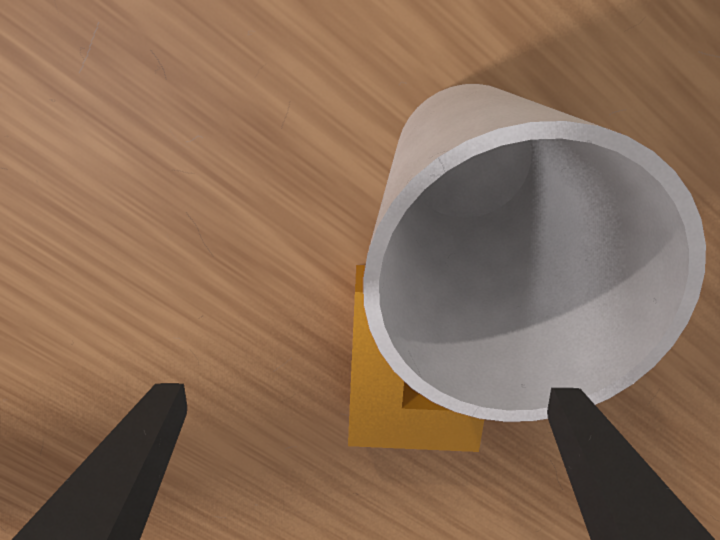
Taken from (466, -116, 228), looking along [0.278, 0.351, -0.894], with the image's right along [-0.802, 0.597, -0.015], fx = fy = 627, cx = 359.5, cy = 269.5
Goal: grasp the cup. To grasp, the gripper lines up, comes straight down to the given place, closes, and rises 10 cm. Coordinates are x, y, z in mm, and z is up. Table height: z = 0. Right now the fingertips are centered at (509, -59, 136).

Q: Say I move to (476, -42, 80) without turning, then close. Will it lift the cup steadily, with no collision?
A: No.

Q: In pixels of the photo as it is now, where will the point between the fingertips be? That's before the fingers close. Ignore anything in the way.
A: (511, 239)
